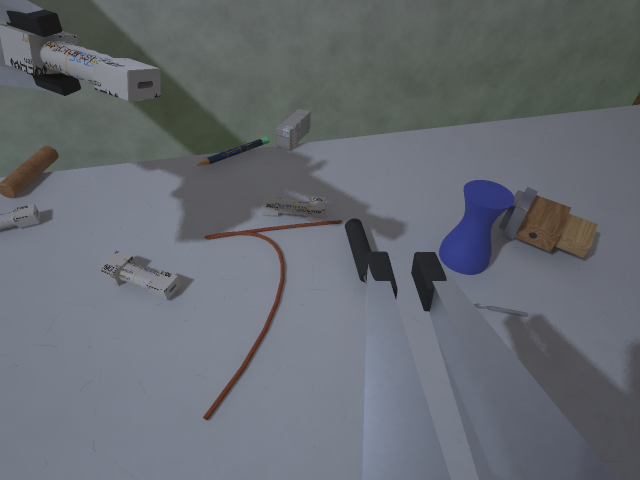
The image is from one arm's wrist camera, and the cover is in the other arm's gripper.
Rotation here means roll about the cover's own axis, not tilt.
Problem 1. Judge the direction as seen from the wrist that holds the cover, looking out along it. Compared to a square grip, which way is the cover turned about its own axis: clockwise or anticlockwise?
anticlockwise
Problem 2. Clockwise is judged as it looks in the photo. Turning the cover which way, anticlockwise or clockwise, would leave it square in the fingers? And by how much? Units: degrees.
anticlockwise, 14.5°
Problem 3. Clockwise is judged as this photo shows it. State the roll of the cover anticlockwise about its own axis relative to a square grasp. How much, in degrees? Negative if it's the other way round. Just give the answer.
-14.5
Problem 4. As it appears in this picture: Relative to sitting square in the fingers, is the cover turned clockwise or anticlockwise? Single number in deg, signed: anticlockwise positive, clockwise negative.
-14.5
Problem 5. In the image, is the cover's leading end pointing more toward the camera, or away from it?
toward
